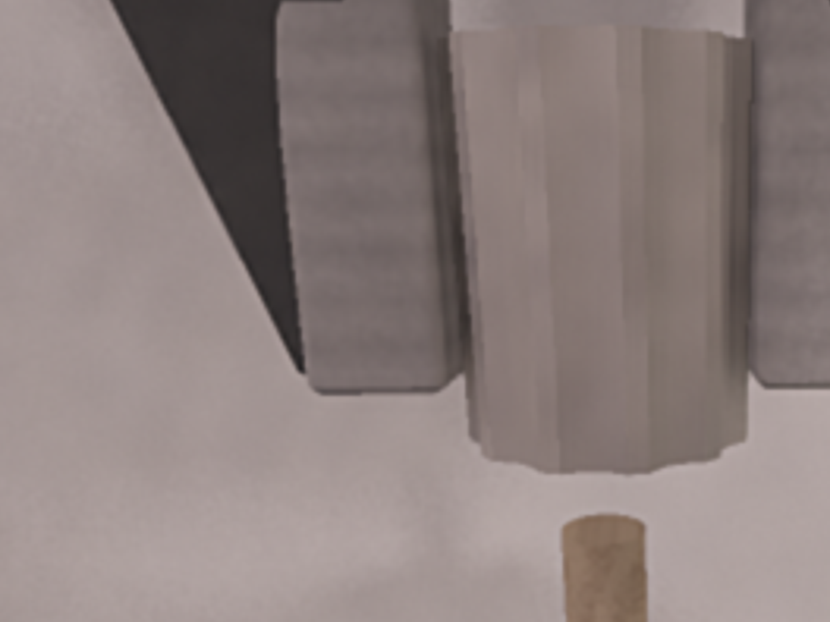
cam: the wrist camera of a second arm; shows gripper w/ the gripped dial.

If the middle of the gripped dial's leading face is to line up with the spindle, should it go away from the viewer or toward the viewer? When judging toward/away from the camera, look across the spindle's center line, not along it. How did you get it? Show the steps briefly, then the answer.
Leading end at (610, 432), spindle at (603, 528)
Gap along the axis ≈ 7.9 mm
Pushed straight on, it lands at (614, 544)
Its miss has a component of 16.0 px toward the viewer
Scale that way ≈ 5.34 px/mm
Offset = 16.0 / 5.34 = 3.0 mm
Answer: away
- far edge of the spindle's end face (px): (603, 513)
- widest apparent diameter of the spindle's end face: 85 px
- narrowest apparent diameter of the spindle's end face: 31 px
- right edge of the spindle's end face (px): (645, 527)
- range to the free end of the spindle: 7.2 cm
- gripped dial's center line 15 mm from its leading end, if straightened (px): (602, 194)
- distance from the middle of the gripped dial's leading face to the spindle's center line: 3.1 mm
